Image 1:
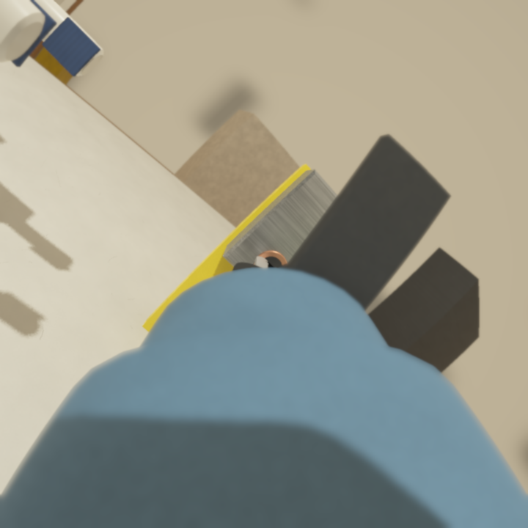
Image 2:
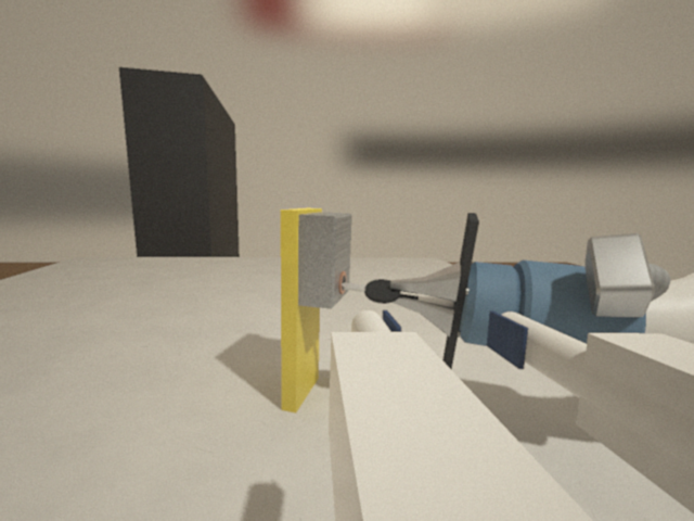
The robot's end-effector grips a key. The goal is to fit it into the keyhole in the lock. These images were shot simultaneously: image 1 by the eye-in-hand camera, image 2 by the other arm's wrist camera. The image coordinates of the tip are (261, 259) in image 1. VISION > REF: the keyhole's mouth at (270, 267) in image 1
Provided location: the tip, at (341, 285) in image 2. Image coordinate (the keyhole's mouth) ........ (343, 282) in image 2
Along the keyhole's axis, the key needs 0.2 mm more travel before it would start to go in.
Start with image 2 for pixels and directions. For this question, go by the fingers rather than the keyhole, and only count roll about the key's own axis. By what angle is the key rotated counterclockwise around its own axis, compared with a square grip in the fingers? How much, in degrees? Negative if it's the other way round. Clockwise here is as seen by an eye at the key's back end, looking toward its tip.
8

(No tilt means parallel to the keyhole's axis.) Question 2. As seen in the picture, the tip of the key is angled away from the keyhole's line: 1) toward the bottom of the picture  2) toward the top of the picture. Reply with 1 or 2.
2

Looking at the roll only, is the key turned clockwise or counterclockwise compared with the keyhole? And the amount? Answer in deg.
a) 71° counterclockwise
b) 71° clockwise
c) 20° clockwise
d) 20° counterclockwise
d

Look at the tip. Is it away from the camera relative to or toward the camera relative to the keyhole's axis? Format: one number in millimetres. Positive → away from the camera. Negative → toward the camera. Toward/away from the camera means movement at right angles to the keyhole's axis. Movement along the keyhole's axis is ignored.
-6.7

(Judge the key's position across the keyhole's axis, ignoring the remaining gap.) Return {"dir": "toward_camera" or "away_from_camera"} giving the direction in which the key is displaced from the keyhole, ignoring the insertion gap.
{"dir": "toward_camera"}

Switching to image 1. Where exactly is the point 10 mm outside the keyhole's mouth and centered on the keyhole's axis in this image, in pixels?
(271, 273)

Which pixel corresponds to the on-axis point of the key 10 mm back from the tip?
(261, 265)

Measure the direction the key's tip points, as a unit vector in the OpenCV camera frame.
[0.00, -0.32, 0.95]

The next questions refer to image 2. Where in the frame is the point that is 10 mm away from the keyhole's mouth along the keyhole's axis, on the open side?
(355, 284)

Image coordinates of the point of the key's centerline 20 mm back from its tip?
(366, 288)

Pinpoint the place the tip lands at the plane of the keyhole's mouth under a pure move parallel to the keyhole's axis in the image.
(341, 285)

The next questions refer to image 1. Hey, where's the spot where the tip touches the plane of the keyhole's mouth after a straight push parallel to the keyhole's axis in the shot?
(261, 259)

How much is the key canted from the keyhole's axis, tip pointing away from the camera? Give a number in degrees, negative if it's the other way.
-1
